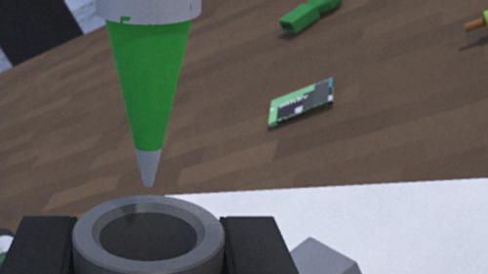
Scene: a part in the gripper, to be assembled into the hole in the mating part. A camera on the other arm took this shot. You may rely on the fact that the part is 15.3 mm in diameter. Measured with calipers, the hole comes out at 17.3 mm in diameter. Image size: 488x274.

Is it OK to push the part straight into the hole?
Yes. It's lined up and straight, so push it straight in.

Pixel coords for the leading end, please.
[148, 184]

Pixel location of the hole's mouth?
[148, 229]

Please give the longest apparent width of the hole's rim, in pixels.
99

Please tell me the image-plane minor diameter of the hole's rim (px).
51

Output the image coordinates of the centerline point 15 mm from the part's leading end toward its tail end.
[148, 99]

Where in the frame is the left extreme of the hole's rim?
[98, 229]

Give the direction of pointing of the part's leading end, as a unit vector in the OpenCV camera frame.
[0.00, 0.85, 0.53]

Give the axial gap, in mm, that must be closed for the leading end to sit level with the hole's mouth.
9 mm

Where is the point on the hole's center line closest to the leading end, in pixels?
[148, 184]

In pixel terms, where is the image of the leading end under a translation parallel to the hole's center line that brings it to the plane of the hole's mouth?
[148, 229]
